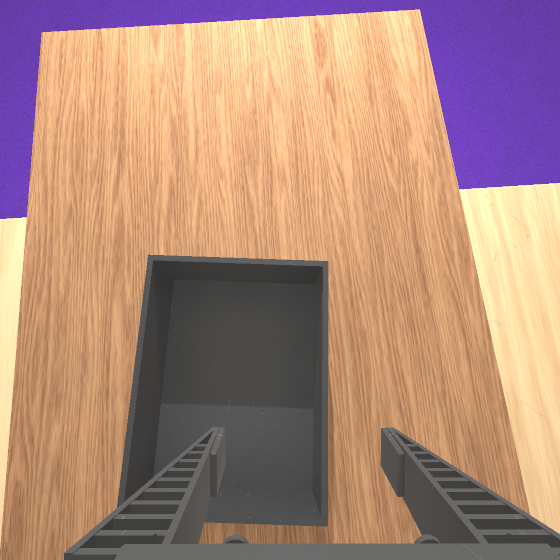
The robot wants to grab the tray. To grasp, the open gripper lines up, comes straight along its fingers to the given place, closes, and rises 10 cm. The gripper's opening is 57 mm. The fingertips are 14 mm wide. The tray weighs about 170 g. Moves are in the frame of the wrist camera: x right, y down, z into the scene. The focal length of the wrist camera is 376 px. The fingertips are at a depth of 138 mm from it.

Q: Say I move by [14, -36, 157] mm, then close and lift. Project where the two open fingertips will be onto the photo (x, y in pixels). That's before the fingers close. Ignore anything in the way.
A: [272, 311] and [344, 312]

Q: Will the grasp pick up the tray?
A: Yes
